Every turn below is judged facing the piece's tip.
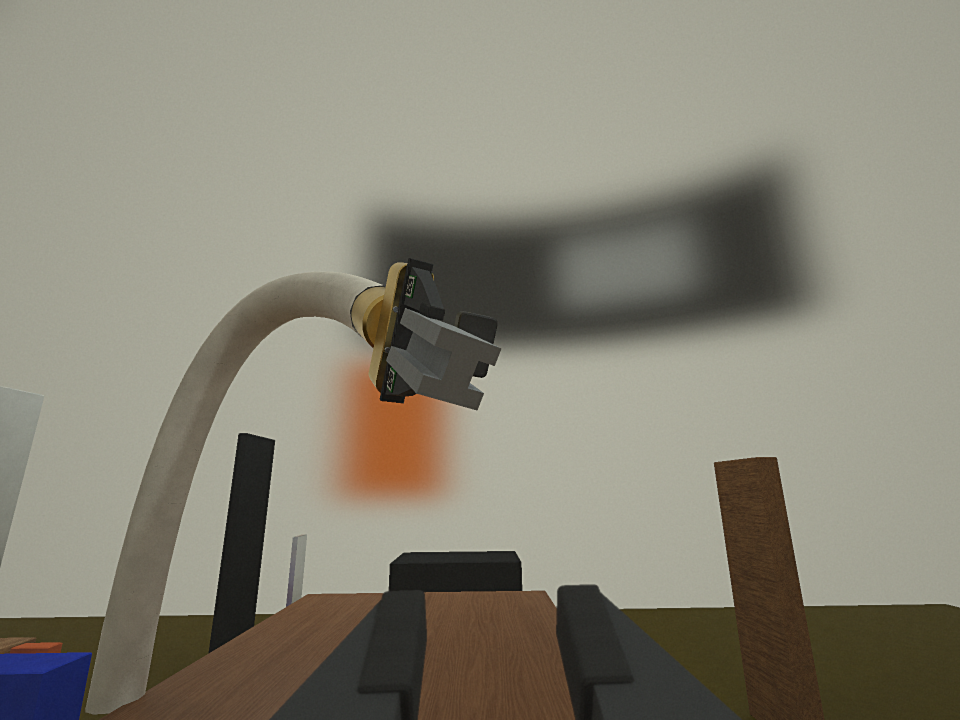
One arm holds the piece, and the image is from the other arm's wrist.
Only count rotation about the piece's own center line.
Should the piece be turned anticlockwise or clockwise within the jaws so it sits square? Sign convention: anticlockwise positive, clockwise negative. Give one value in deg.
9
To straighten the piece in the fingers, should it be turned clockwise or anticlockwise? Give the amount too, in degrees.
Anticlockwise, 9 deg
